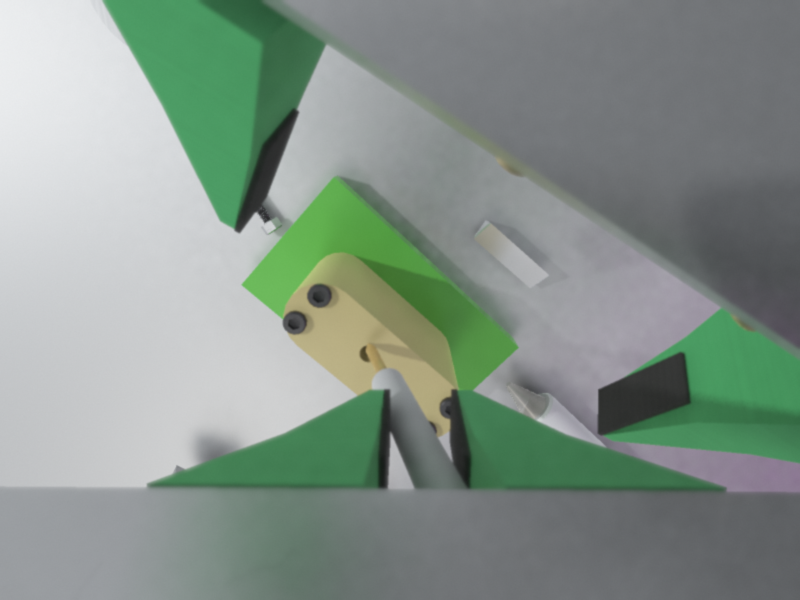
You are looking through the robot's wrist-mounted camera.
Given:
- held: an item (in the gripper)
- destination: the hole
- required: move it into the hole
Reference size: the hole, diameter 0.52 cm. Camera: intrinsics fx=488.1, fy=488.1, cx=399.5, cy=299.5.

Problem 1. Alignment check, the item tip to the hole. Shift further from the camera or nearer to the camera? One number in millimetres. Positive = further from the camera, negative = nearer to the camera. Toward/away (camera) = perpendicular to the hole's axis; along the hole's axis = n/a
3
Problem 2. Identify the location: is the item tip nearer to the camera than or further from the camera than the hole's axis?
Nearer
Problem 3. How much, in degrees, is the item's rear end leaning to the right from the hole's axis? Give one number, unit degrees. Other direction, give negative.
15
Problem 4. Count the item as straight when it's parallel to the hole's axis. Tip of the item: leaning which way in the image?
Left
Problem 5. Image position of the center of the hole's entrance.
(368, 353)
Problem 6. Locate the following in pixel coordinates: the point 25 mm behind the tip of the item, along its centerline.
(388, 384)
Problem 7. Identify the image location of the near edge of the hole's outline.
(370, 345)
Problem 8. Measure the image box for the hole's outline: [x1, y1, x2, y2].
[359, 345, 377, 362]
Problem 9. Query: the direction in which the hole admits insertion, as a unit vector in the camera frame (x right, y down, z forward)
[0.01, -0.28, 0.96]
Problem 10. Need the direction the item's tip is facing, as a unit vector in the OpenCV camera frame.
[-0.25, -0.29, 0.93]
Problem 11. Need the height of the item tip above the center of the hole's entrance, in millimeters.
0
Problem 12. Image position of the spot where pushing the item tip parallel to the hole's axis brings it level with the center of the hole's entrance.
(368, 343)
